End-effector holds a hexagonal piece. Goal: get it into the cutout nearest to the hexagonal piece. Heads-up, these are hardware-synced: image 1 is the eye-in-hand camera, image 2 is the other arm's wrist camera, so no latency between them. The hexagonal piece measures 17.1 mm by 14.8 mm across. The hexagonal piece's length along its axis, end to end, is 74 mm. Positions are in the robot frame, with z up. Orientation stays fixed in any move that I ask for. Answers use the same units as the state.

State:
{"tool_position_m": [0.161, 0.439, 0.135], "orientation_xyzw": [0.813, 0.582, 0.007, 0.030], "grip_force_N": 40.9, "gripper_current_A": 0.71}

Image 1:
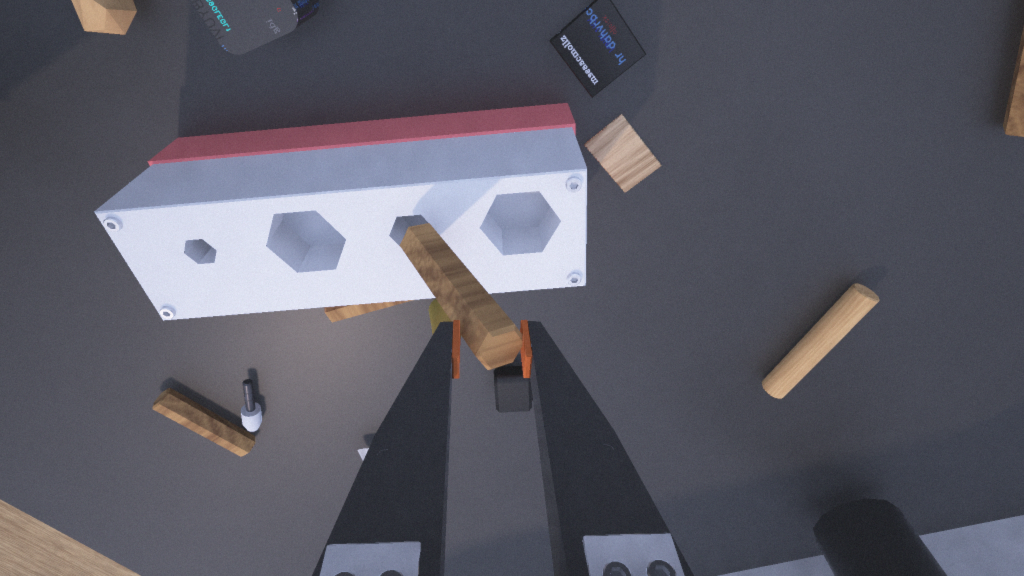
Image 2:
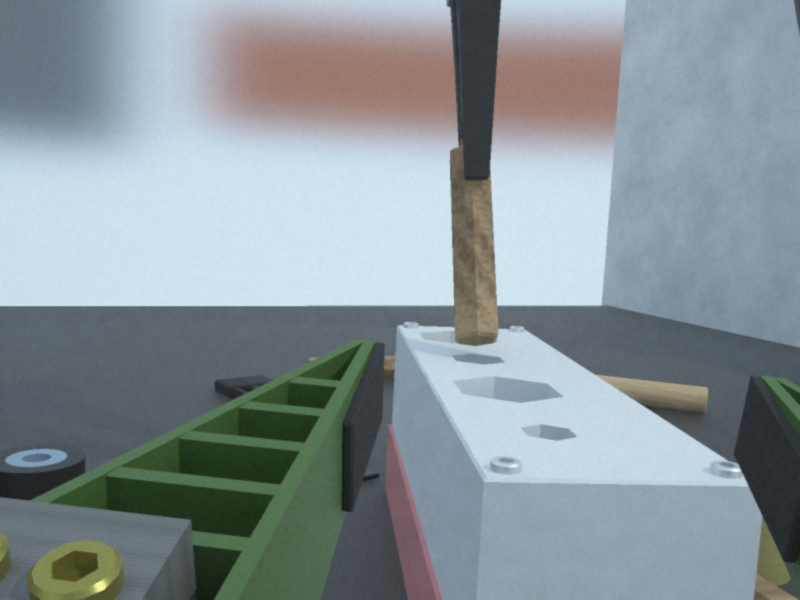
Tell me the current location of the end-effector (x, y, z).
[0.161, 0.439, 0.135]
